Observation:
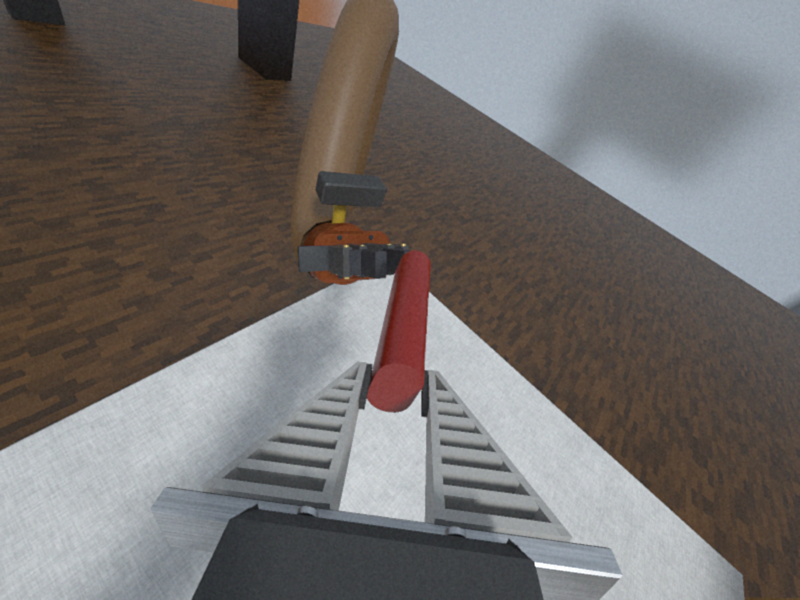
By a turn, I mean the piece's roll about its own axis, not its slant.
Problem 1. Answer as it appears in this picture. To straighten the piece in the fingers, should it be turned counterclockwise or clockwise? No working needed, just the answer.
Counterclockwise
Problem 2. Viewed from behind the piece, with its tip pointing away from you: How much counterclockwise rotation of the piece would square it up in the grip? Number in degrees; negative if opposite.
16
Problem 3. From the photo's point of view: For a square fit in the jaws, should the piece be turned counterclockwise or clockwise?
Counterclockwise
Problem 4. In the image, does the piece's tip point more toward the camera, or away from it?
Away
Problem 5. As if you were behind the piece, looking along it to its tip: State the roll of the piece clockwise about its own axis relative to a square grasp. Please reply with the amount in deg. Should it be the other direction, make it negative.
16
